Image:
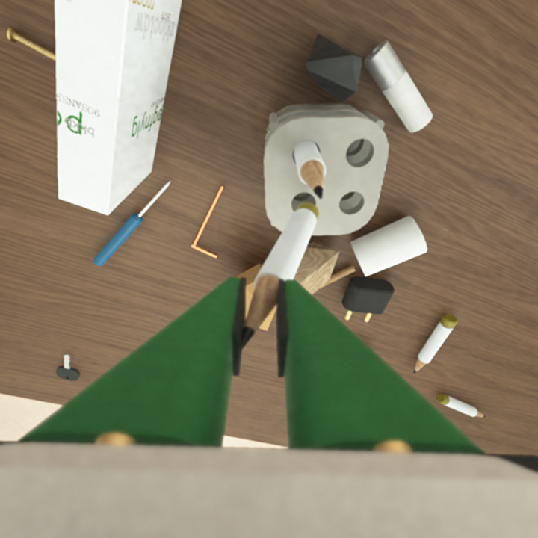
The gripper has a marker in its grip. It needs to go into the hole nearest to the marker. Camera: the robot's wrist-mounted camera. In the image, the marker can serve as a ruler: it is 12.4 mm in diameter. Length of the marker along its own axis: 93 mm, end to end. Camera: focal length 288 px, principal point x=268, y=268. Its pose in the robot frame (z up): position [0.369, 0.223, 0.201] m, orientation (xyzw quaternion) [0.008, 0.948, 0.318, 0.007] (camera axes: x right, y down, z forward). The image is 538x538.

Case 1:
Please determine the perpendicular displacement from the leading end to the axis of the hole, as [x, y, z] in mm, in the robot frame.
[0.3, 3.3, 0.0]

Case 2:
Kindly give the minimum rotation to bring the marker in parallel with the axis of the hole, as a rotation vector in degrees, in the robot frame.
[-2, -17, 0]

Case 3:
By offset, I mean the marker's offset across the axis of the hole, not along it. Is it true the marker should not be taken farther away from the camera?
No

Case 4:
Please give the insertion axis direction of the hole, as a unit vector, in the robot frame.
[0.00, 0.00, -1.00]

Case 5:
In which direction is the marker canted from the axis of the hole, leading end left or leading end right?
right

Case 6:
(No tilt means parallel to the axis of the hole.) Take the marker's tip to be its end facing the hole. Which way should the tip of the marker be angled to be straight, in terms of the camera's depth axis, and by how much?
Toward the camera, 6.1°

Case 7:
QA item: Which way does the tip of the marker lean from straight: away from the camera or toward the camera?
The tip leans 6.1° away from the camera.

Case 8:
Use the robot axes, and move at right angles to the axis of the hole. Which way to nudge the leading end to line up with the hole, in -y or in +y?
+y
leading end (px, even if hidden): x=307, y=212
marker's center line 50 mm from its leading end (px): x=281, y=264
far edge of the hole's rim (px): x=305, y=215
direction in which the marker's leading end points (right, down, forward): [0.30, -0.56, 0.77]
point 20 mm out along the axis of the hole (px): x=306, y=220
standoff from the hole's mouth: 17.8 mm
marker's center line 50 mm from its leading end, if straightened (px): x=320, y=270
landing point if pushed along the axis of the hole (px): x=304, y=198
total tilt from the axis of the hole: 17.4°
